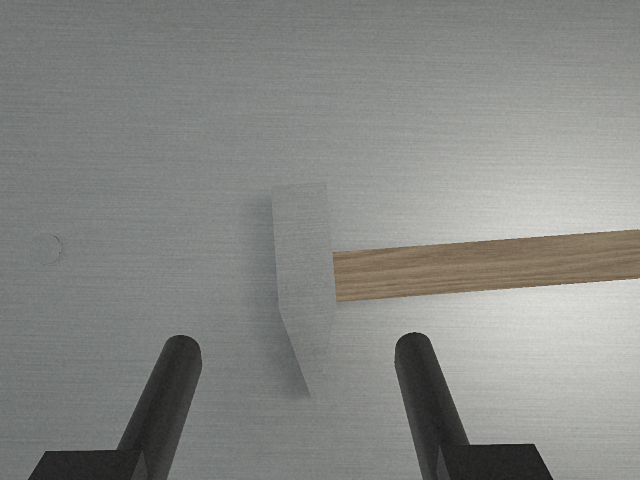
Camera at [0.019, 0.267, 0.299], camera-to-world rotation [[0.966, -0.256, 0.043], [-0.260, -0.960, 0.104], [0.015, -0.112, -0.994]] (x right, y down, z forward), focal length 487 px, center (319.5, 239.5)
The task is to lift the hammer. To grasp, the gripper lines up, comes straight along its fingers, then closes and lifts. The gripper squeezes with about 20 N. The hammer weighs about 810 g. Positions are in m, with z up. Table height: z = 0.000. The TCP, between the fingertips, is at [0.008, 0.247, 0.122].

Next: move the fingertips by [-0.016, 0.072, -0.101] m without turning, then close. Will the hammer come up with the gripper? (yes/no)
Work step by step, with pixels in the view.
Open fingertips: [185, 219] and [305, 218]
Their height above the table: 0.021 m
Way in: a finger hits the hammer at [317, 245].
Answer: no

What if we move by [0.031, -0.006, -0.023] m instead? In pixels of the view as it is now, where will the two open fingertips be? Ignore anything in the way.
[292, 342] and [462, 340]

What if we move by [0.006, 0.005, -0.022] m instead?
[226, 333] and [397, 331]
